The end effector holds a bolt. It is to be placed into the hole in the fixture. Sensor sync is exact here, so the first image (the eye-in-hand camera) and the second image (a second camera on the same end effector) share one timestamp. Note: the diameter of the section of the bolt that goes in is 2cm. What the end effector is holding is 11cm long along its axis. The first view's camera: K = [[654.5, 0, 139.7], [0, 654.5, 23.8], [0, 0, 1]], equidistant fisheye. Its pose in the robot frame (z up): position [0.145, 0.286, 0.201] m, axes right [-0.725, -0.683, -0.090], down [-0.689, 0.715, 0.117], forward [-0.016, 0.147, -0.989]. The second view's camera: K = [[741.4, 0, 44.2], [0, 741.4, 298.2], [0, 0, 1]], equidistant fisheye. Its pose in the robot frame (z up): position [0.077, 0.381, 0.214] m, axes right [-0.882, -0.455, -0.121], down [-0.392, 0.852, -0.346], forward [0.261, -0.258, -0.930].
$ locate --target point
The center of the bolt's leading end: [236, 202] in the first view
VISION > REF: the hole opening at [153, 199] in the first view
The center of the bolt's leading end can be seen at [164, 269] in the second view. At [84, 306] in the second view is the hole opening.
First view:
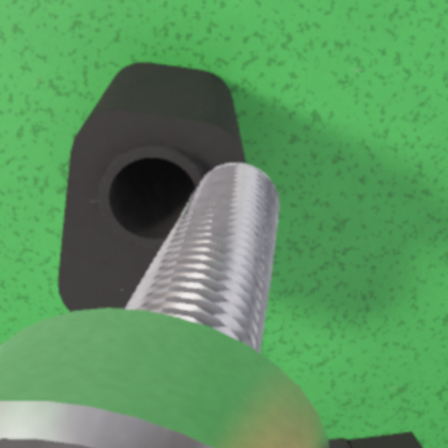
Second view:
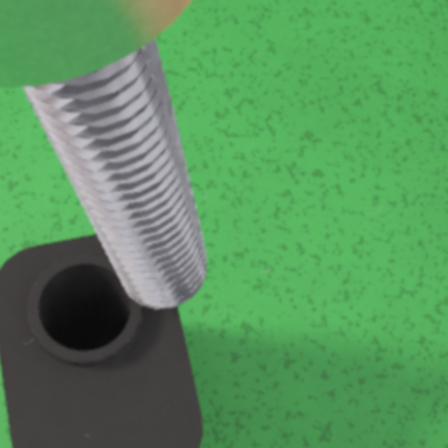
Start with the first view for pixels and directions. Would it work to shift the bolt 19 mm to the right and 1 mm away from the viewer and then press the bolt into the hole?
No. That move goes the wrong way. Tilt the bolt's rear end 9° to the right and 4° away from the viewer, pivoting on its tip. Move the bolt 19 mm to the left and 1 mm away from the viewer. Then slide it straight in.
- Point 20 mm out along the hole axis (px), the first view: [146, 234]
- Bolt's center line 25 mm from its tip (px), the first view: [223, 241]
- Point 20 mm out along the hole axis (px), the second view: [77, 272]
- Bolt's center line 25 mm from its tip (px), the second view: [146, 218]
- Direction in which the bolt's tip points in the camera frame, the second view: [0.28, 0.36, 0.89]
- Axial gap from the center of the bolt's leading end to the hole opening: 4 mm
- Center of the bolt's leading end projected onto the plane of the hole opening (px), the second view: [164, 276]
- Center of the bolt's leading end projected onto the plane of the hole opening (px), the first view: [236, 195]
